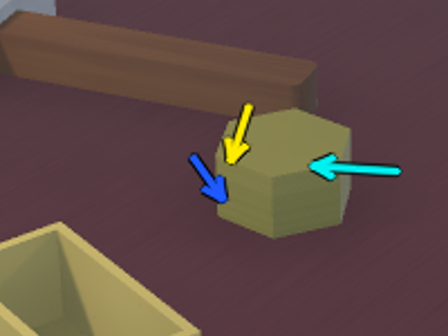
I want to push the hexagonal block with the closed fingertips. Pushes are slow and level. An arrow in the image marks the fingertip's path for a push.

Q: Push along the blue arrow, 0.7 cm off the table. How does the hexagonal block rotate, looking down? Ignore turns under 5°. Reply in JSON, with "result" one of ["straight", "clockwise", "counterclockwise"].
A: {"result": "counterclockwise"}

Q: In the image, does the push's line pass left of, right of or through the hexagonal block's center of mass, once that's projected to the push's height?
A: Left of it

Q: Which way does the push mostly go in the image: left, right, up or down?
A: down

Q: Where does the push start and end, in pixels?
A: From [193, 157] to [222, 198]
